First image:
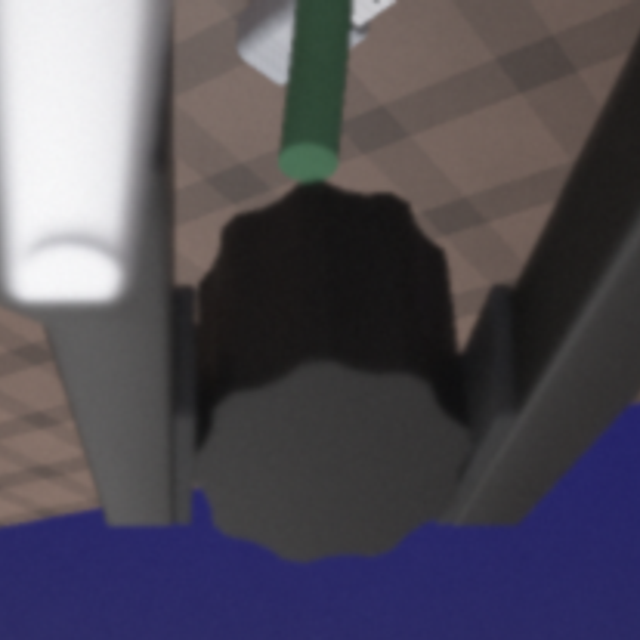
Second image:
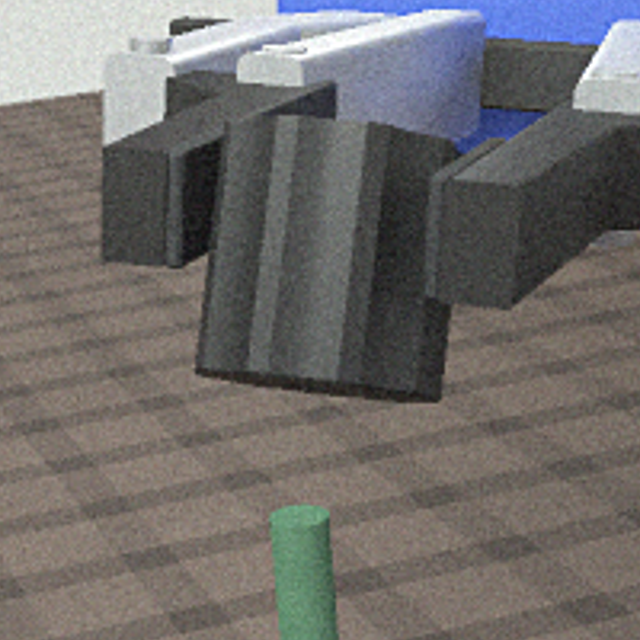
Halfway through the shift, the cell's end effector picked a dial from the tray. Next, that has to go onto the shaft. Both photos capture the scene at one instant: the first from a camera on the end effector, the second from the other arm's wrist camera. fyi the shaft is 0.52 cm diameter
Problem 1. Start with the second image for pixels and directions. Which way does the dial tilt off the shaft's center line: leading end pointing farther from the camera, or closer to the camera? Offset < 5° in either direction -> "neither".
closer

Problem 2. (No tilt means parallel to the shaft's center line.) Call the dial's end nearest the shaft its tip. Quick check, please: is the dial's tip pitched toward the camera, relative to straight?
Yes

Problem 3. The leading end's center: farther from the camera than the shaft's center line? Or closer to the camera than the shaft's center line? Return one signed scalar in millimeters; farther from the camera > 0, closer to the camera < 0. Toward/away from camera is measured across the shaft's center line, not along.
-0.8

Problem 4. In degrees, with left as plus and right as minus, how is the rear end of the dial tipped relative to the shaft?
-11°

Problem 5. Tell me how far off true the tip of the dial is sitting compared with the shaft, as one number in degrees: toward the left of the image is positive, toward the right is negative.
11°
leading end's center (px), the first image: [321, 291]
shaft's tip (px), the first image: [307, 163]
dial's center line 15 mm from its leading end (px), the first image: [326, 416]
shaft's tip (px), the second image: [299, 515]
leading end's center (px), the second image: [314, 388]
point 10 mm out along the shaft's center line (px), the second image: [290, 406]
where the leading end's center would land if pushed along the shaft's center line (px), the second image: [324, 517]
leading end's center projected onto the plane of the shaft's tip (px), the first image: [334, 166]

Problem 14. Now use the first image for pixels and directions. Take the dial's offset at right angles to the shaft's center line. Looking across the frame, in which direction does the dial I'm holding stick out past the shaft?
To the right.

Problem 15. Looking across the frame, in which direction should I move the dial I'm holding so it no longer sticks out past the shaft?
To the left.
